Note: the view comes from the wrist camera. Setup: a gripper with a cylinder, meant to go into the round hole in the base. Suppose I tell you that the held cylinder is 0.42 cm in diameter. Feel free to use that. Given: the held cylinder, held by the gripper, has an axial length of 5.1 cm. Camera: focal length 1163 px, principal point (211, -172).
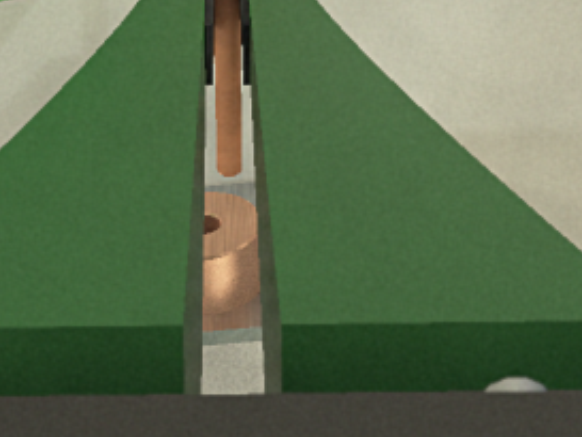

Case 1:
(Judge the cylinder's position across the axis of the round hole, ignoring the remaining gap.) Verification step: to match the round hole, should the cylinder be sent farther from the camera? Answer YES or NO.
YES

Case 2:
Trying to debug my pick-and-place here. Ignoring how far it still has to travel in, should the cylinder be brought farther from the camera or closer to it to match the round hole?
Farther

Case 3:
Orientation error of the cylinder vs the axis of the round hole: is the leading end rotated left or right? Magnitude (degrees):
5° left

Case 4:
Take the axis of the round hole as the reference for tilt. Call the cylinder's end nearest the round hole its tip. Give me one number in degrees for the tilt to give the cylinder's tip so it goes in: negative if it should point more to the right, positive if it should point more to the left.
-5°

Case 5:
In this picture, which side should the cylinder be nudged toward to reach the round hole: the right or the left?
It should be nudged toward the left.

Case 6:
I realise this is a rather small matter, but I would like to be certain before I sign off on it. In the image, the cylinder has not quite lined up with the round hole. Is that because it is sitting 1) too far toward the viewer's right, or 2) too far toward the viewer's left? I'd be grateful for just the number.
1

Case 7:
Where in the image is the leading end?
(229, 172)

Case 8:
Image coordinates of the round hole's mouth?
(203, 223)

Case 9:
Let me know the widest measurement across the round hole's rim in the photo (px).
34

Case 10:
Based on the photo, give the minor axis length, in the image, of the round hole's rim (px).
19

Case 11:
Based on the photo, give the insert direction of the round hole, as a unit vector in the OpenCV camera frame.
[0.11, 0.96, 0.24]

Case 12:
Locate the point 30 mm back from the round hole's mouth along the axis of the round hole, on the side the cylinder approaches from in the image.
(183, 64)

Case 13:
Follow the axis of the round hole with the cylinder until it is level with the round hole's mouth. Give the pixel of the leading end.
(238, 246)

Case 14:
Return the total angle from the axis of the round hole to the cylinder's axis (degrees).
5
